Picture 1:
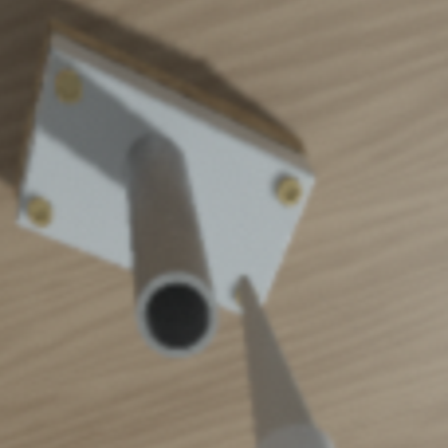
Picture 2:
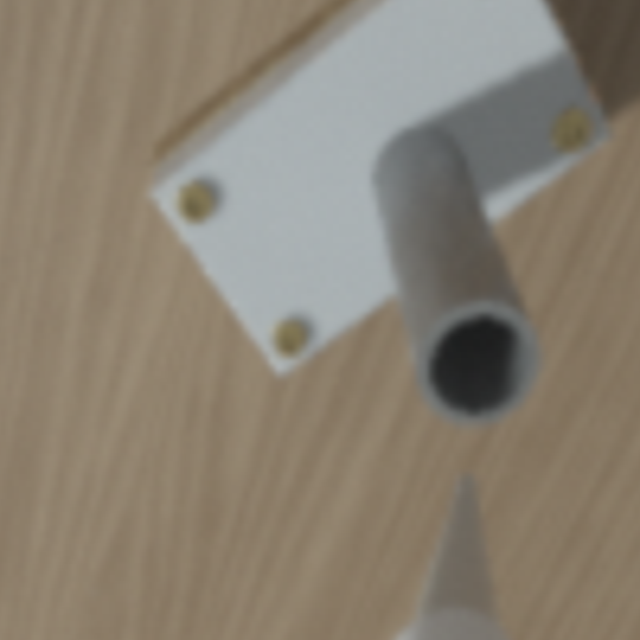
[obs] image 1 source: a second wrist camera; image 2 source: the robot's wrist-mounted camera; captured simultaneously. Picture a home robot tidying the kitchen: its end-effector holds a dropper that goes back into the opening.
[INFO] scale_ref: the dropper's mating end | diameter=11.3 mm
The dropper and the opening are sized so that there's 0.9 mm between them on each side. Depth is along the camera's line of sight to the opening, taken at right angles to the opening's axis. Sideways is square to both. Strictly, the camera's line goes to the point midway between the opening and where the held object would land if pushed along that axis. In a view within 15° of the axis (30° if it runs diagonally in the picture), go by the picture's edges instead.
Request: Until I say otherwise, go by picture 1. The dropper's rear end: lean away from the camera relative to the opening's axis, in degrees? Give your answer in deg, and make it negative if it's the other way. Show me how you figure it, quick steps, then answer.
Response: If it were straight, the dropper would be seen about 22° from end-on
It's seen about 31° from end-on
Its rear end leans 31 - 22 = 9° further from the camera, so its leading end points nearer to the camera
So: 9
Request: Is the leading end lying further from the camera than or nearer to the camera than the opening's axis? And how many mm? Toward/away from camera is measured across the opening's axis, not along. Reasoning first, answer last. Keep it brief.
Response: Picture 1: leading end at (243, 280), opening at (177, 317)
Picture 2: leading end at (466, 480), opening at (478, 365)
Let g be the gap along the axis, d the offset away from picture 1's camera, and s the offset to the right in picture 1
s ≈ 13.9 mm
In picture 1 it looks -4.7 mm out along the axis: 0.4 g + 0.91 d - 0.08 s = -4.7
In picture 2 it looks 13.3 mm out along the axis: 0.39 g - 0.64 d + 0.67 s = 13.3
Solving: g = 2.2 mm, d = -4.9 mm
So: nearer, 4.9 mm
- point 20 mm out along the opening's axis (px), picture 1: (184, 365)
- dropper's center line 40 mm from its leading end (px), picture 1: (280, 417)
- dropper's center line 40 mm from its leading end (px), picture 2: (456, 618)
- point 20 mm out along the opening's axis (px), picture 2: (498, 429)
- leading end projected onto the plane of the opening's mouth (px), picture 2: (464, 473)
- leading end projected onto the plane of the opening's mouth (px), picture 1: (242, 275)
